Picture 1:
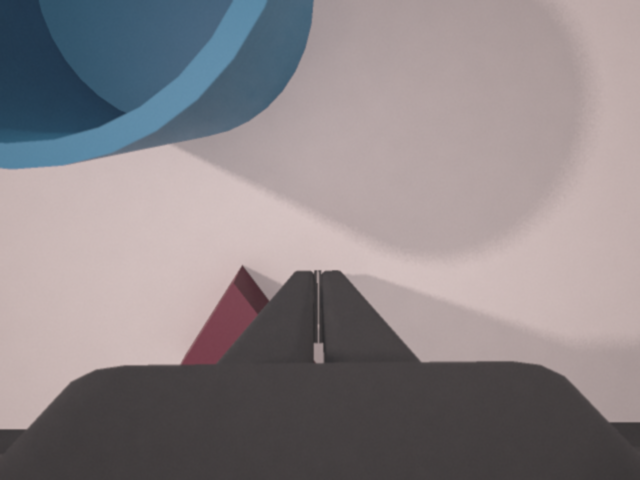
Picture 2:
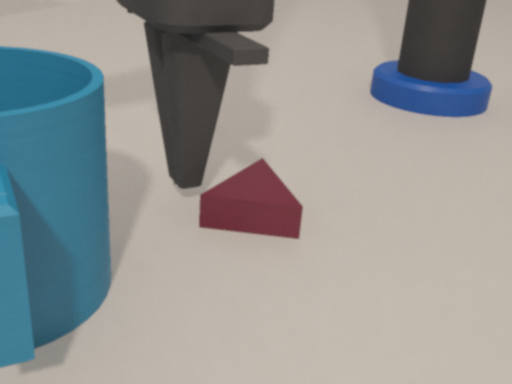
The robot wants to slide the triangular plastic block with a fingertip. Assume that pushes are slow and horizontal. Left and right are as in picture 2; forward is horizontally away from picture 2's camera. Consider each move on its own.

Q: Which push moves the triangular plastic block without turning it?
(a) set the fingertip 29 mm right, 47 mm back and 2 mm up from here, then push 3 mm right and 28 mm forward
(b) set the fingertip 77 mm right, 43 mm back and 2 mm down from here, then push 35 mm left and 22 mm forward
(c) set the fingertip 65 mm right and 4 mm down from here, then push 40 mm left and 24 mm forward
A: (a)
